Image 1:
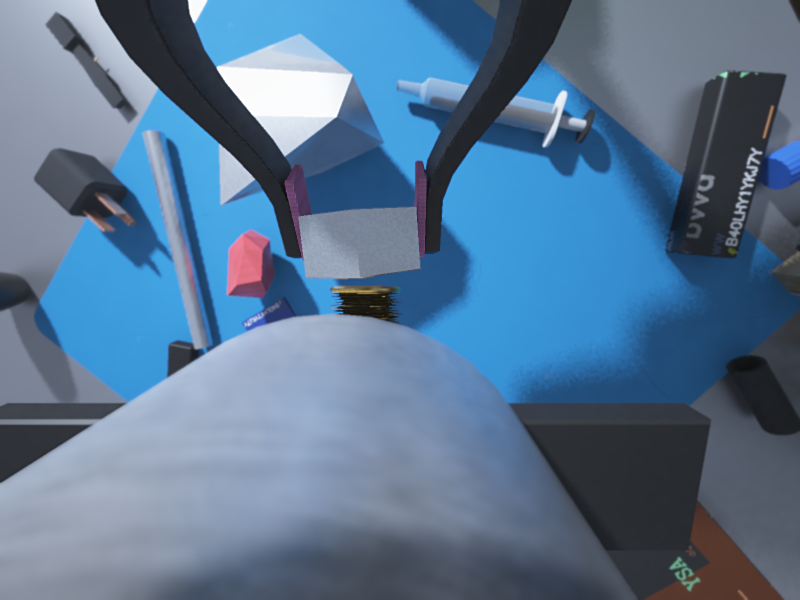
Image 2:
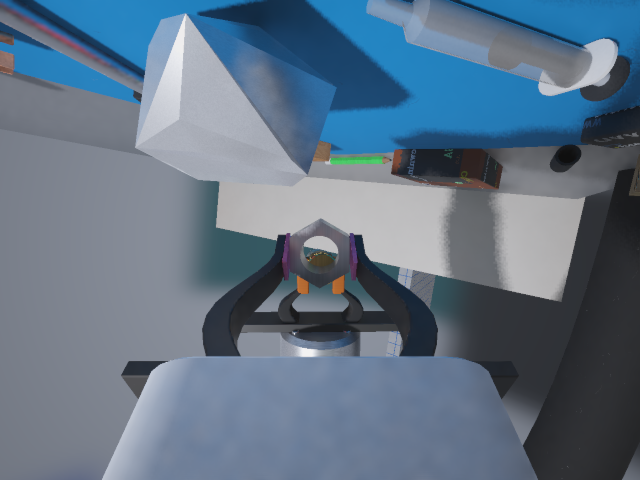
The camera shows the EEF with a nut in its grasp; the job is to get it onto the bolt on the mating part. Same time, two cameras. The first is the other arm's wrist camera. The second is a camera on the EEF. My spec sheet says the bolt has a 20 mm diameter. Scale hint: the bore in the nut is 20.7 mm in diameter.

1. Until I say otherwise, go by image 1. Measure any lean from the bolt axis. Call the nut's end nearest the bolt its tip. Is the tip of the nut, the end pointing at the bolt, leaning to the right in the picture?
Yes

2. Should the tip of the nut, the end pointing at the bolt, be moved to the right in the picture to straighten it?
No

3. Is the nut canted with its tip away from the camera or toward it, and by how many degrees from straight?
Tip away from the camera, 9°

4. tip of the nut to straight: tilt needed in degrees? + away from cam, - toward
-9°

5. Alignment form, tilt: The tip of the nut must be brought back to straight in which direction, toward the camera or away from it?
The tip must be brought back 9° toward the camera.

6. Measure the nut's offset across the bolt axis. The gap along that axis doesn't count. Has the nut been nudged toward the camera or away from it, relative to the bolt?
Away from it
